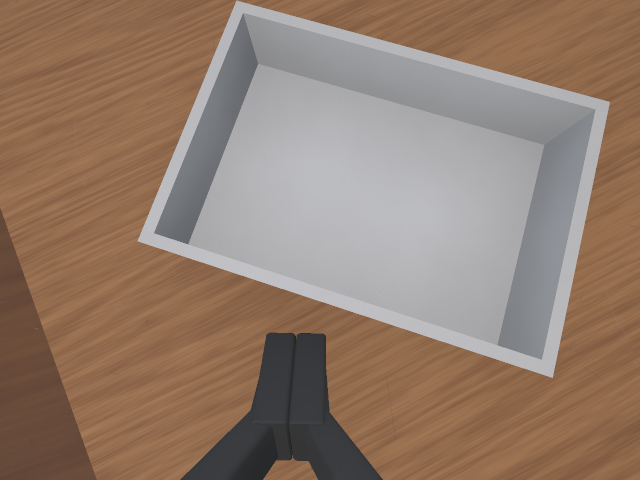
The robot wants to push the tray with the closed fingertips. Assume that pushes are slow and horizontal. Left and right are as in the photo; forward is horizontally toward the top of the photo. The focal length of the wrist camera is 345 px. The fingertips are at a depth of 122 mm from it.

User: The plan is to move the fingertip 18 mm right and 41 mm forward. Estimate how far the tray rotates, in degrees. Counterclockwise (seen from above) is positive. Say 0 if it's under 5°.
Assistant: 0

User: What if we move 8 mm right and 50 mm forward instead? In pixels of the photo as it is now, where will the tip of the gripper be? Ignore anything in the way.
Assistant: (321, 218)

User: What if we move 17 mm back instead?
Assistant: (297, 405)

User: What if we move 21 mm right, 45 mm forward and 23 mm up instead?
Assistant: (360, 217)

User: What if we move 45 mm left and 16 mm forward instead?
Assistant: (174, 309)
